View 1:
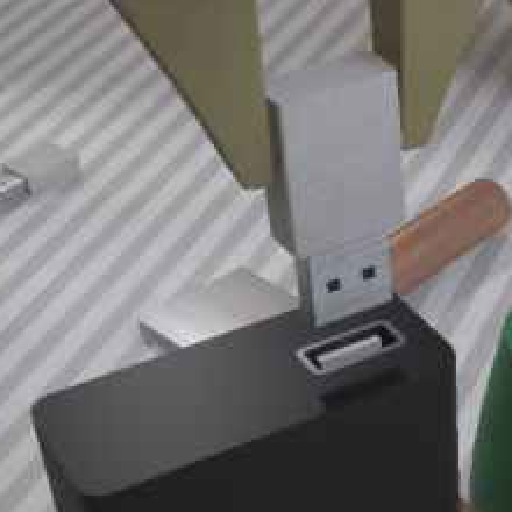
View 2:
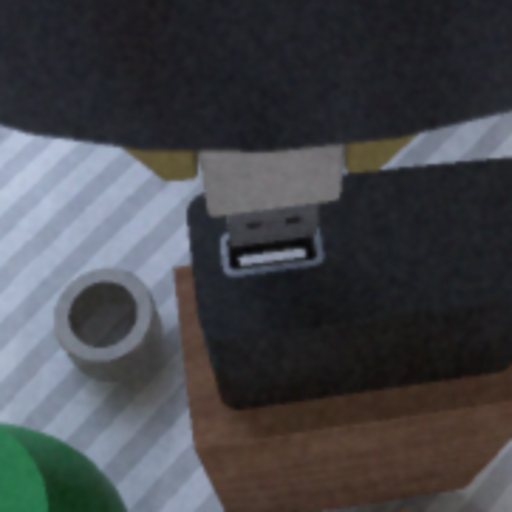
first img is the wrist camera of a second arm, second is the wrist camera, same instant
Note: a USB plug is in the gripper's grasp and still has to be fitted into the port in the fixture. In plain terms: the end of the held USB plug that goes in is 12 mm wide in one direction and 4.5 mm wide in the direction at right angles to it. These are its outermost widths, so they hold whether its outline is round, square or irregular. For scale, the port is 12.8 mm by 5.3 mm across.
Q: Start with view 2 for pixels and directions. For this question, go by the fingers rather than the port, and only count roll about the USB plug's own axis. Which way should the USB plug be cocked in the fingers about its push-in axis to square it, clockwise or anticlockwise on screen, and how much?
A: clockwise, 6°
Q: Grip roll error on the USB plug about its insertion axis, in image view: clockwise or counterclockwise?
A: counterclockwise
